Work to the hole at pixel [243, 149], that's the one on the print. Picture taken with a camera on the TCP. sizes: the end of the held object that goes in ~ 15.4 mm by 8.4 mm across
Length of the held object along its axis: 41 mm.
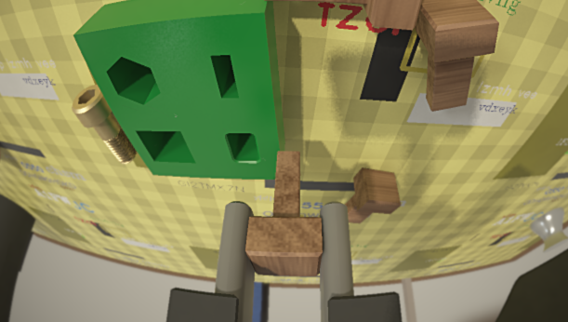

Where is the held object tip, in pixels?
(289, 164)
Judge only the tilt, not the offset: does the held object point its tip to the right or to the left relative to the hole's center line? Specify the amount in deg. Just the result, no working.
right, 1°
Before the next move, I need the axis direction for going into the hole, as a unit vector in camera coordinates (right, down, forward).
[0.00, -0.70, 0.71]
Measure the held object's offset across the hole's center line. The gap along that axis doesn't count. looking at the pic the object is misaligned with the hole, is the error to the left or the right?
to the right
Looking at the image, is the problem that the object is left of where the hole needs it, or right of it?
It's right of it.
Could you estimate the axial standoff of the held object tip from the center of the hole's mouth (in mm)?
3.0 mm
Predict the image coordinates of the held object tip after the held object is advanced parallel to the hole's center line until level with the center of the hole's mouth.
(289, 157)
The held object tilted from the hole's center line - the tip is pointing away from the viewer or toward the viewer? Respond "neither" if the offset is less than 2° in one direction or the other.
away
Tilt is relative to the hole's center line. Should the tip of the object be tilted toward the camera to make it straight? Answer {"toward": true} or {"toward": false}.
{"toward": true}
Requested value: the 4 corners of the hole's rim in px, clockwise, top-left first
(225, 134), (253, 134), (259, 162), (234, 162)
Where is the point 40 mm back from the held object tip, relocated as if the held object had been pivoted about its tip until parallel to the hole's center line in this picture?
(286, 265)
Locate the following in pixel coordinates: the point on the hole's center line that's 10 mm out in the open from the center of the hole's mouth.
(240, 170)
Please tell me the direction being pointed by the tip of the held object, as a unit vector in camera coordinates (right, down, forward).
[0.01, -0.66, 0.76]
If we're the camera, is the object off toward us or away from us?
away from us
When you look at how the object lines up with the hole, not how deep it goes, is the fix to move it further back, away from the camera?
No
